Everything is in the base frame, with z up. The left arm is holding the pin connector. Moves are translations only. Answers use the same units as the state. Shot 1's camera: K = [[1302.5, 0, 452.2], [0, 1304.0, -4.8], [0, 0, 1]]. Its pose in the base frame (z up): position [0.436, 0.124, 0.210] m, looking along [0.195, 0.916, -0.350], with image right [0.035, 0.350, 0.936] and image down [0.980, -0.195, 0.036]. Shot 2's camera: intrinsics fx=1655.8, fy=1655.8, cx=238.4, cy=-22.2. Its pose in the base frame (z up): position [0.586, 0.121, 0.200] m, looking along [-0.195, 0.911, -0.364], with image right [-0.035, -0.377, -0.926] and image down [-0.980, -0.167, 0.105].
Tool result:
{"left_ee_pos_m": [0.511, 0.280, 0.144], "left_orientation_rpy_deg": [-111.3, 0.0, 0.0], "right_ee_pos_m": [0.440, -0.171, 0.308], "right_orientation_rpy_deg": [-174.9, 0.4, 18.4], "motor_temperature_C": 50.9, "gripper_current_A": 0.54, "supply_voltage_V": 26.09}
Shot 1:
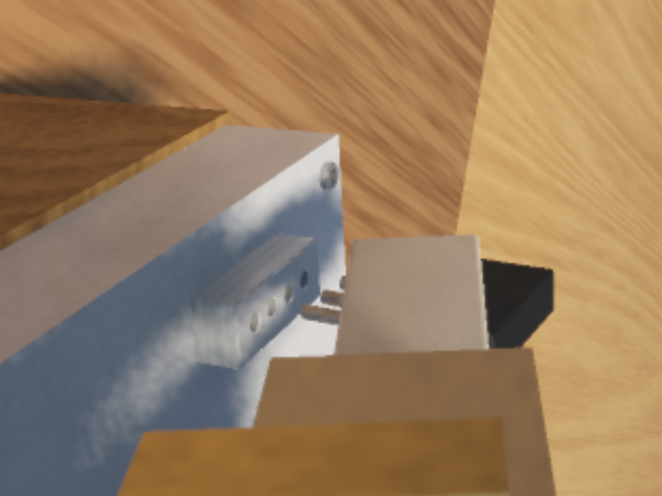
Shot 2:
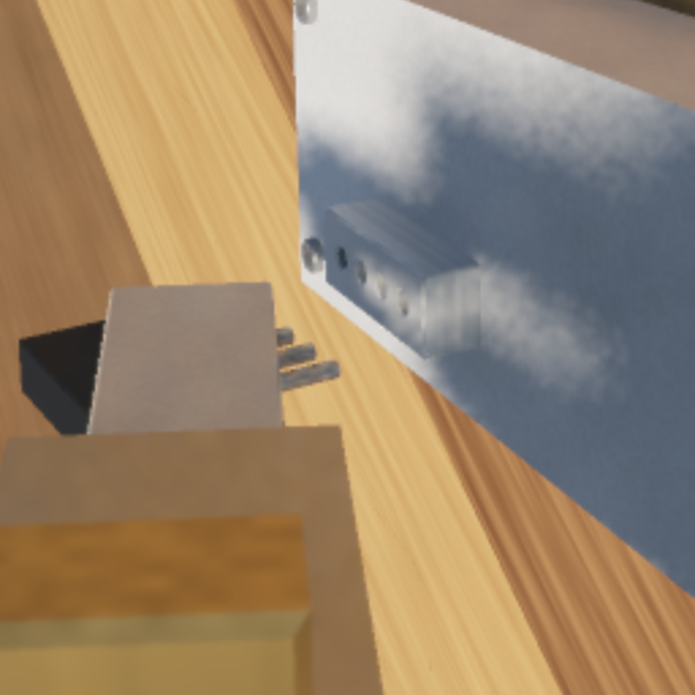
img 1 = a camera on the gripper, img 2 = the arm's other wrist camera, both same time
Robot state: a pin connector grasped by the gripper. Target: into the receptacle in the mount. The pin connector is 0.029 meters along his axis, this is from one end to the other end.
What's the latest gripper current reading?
0.54 A
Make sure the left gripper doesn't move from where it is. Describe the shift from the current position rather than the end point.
[0.000, 0.000, 0.000]
